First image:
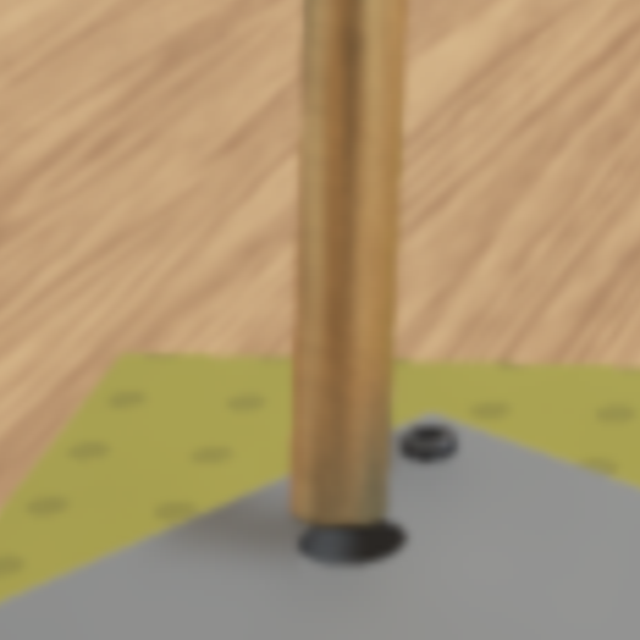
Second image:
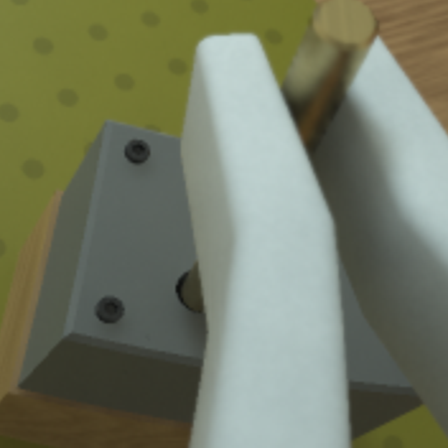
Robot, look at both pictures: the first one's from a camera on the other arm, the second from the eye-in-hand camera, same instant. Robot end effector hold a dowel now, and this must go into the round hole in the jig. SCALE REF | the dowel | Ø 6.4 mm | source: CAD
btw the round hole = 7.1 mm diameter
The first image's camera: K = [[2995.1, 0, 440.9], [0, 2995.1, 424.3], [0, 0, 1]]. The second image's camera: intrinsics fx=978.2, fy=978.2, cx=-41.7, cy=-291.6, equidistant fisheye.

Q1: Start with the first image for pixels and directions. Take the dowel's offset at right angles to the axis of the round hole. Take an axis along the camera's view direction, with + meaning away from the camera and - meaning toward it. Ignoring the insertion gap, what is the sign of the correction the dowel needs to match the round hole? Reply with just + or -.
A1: -
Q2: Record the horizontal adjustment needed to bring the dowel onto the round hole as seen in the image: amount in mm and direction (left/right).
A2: 1 mm right
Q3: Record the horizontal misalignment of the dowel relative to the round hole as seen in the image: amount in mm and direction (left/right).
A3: 1 mm left
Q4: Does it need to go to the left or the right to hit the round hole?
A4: right
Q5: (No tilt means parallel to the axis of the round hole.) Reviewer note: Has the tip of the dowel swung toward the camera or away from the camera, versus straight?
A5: The tip has swung 7° toward the camera.
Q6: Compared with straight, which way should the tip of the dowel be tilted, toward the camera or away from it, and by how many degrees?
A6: Away from the camera, 7°
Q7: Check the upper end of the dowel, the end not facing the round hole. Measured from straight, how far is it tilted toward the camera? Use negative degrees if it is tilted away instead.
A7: -7°
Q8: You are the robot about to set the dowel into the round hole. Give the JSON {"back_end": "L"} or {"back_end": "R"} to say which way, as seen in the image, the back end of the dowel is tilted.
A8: {"back_end": "R"}
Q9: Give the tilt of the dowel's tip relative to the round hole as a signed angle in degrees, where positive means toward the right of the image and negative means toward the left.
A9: -6°
